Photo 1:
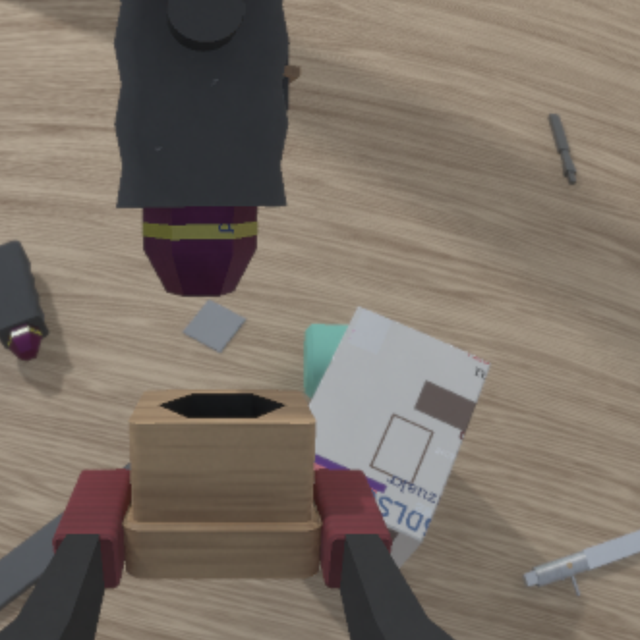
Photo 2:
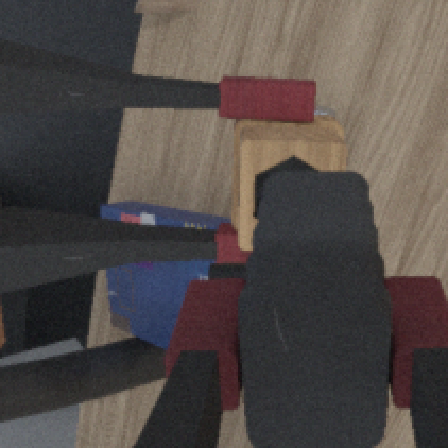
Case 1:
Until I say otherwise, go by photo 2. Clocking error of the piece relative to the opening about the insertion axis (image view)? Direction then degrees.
CCW 4 deg

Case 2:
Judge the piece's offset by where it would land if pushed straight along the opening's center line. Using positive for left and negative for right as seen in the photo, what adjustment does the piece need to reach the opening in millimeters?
+4.6 mm

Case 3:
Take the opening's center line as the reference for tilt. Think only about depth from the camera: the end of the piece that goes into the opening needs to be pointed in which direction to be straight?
Toward the camera

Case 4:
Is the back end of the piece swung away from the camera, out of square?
No

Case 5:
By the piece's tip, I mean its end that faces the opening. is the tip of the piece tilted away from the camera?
yes

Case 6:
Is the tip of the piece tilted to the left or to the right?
The tip is tilted to the right.

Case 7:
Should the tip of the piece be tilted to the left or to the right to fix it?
The tip should be tilted to the left.

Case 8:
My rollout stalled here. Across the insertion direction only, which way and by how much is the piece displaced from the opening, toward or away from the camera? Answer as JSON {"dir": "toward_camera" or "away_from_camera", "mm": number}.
{"dir": "toward_camera", "mm": 2.1}

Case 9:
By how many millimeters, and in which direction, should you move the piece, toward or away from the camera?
2.1 mm away from the camera

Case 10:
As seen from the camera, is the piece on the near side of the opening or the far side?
near
